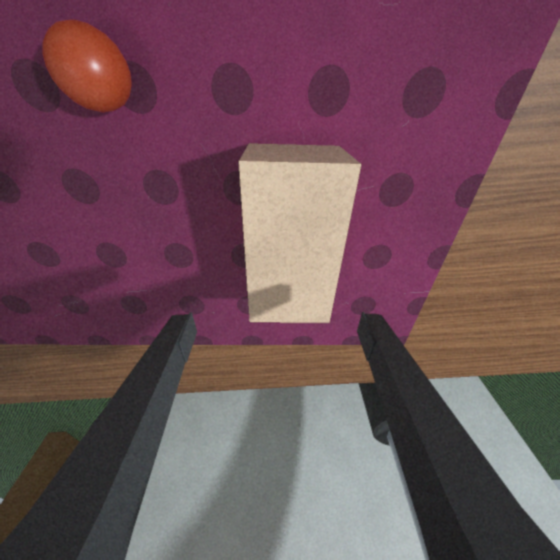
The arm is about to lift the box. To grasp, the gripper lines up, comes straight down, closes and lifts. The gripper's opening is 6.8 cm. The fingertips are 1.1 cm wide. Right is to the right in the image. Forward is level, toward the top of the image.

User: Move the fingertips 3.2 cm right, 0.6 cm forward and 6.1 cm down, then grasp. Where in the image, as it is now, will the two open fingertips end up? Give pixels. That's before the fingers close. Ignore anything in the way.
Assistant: (273, 238) and (386, 238)

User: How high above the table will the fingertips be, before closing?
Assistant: 2.1 cm

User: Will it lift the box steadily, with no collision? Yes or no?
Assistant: No
